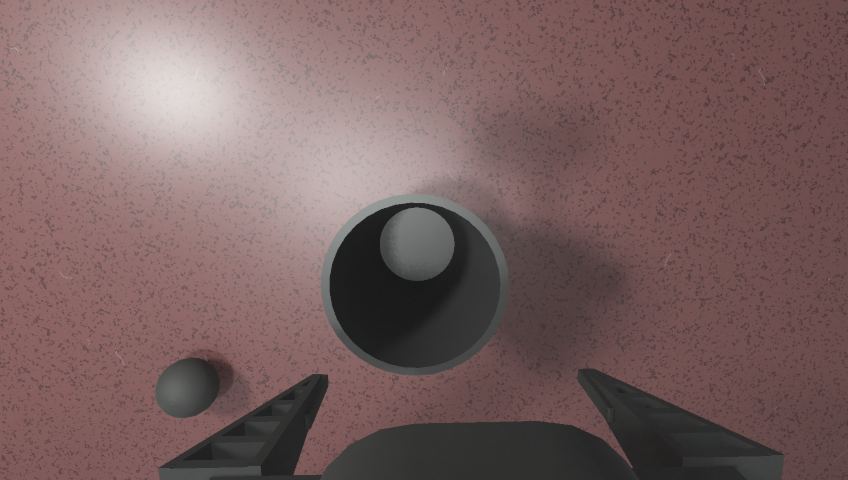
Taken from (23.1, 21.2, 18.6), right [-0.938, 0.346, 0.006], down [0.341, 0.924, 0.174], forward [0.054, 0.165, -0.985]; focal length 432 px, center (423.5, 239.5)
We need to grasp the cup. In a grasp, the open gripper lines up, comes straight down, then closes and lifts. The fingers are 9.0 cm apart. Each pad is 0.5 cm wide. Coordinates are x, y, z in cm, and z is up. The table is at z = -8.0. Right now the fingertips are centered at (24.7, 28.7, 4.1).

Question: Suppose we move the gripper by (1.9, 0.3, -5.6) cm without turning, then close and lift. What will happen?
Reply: It slips out as the fingers close.
